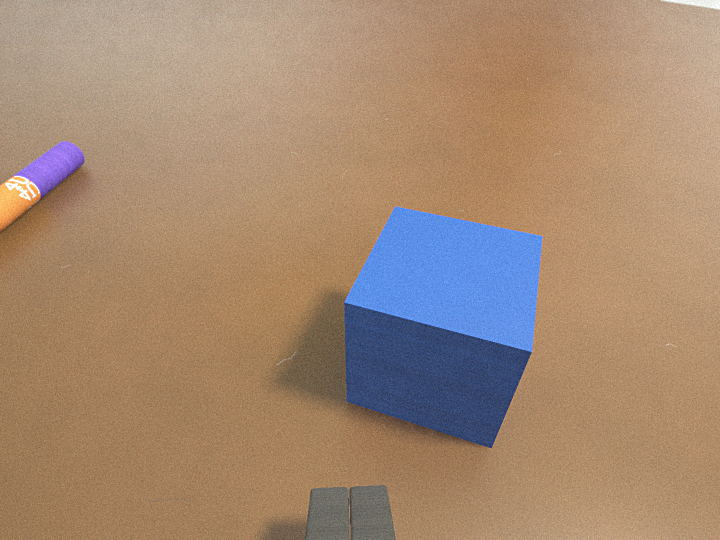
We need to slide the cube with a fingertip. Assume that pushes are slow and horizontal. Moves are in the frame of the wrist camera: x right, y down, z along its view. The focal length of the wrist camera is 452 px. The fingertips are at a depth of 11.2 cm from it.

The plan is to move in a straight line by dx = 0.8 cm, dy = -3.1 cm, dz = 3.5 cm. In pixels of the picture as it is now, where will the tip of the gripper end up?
[376, 347]

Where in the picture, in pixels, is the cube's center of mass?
[441, 321]

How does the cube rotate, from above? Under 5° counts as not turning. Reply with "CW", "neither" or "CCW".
CW

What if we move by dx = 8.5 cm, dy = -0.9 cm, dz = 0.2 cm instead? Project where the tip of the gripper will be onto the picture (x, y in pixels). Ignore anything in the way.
[687, 460]
